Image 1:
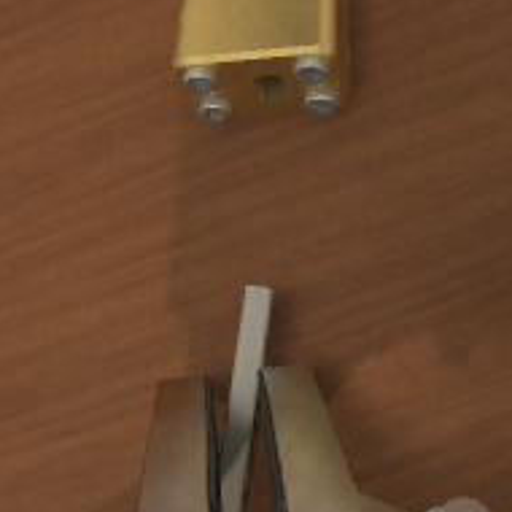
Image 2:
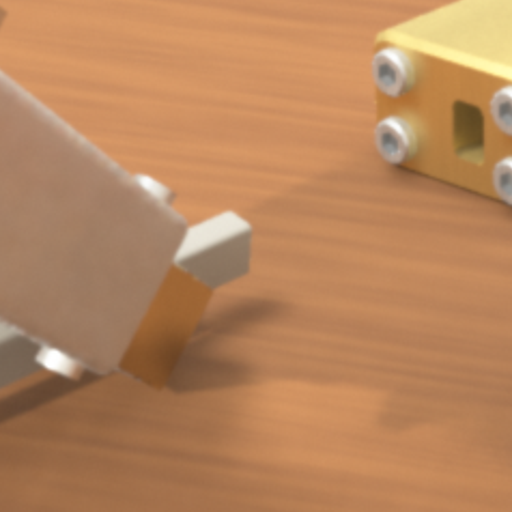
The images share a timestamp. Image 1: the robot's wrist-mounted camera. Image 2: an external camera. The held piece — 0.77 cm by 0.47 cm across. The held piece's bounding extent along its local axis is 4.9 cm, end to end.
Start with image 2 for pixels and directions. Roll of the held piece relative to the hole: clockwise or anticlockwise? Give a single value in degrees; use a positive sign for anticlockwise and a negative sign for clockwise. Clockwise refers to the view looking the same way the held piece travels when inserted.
-12
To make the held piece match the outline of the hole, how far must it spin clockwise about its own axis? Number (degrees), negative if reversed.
-12
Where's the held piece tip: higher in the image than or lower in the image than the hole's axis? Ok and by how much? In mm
Lower, 0.5 mm
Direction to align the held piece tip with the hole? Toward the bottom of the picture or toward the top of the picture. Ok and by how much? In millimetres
Up, 0.5 mm
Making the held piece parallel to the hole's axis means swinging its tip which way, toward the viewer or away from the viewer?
Away
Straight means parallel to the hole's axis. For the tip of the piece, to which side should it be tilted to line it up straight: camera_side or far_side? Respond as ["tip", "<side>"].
["tip", "far_side"]
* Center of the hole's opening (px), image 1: (272, 89)
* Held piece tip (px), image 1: (260, 293)
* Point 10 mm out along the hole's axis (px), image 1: (269, 130)
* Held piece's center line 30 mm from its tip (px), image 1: (234, 463)
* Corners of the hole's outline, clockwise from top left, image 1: (253, 77), (281, 74), (290, 100), (263, 103)
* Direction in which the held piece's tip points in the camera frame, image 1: [0.18, -0.89, 0.41]
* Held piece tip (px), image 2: (239, 242)
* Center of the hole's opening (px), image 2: (468, 132)
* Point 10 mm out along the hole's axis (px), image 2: (419, 154)
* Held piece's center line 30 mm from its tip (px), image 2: (41, 331)
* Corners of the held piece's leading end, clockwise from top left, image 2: (228, 208), (253, 225), (250, 275), (225, 258)
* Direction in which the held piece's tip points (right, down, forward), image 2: [0.64, -0.36, 0.68]
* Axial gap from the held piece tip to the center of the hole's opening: 43.9 mm
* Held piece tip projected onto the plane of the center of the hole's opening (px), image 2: (471, 134)
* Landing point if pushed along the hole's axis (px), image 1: (275, 89)
